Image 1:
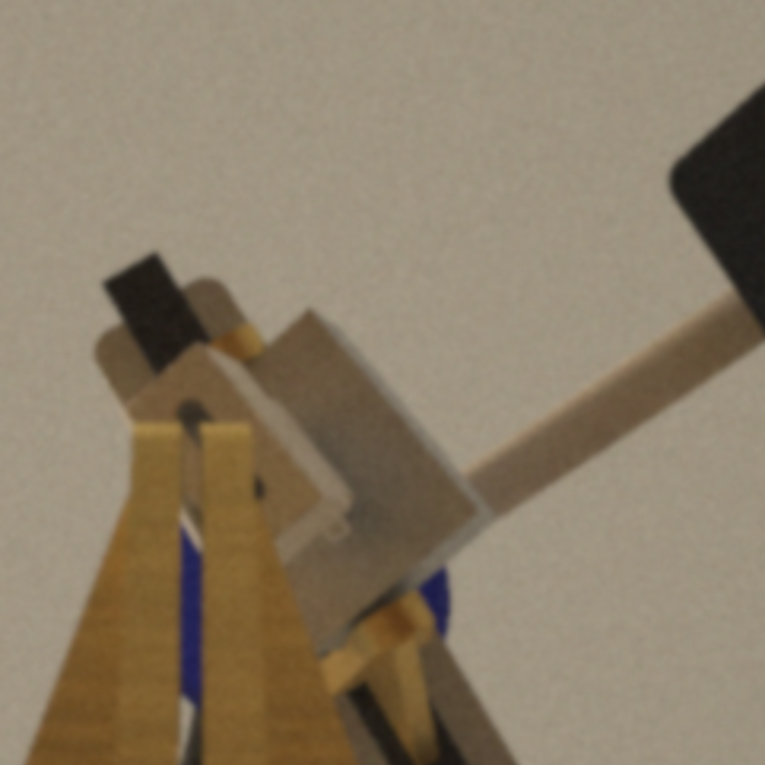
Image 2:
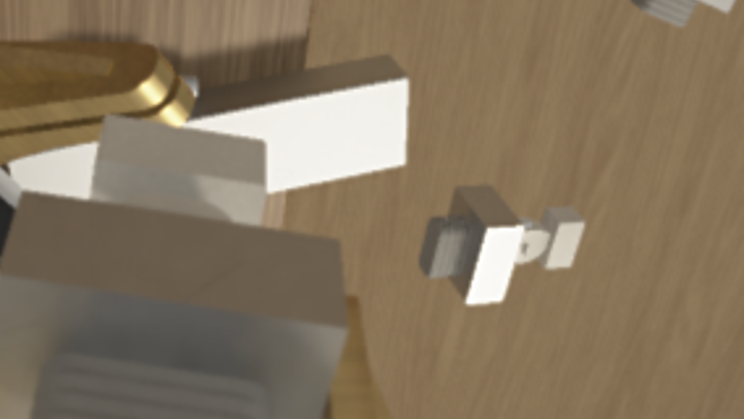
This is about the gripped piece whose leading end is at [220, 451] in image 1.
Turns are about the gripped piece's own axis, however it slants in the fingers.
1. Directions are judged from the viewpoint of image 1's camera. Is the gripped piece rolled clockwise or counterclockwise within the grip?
Counterclockwise
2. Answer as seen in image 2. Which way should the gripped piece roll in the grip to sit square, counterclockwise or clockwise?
Counterclockwise
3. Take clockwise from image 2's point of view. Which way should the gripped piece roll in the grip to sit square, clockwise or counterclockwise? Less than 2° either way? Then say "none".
Counterclockwise
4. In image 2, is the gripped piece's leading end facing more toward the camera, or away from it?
Away
